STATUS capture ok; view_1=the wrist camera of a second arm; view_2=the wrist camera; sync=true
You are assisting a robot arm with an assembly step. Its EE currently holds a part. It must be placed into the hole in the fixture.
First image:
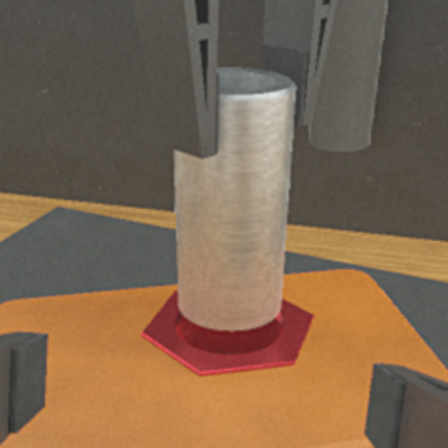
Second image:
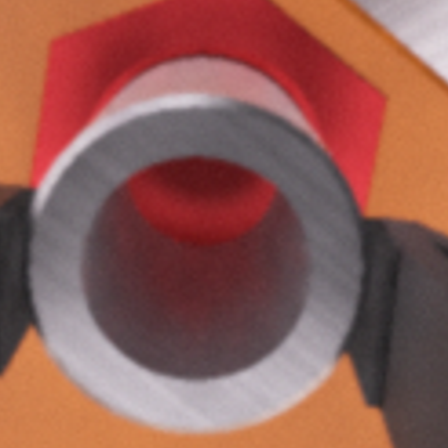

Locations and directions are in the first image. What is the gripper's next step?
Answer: It's lined up and straight, so guide it straight in.
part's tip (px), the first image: [229, 303]
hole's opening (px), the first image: [229, 323]
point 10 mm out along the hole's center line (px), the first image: [230, 296]
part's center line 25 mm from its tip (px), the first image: [231, 231]
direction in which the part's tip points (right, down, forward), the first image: [-0.02, 0.82, 0.57]
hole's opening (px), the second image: [204, 165]
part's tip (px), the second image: [202, 172]
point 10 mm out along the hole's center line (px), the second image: [203, 173]
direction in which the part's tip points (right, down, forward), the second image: [-0.03, -0.18, 0.98]
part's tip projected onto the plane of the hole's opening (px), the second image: [203, 165]
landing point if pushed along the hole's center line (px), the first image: [229, 323]

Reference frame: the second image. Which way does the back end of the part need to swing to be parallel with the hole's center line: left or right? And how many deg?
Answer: 0°
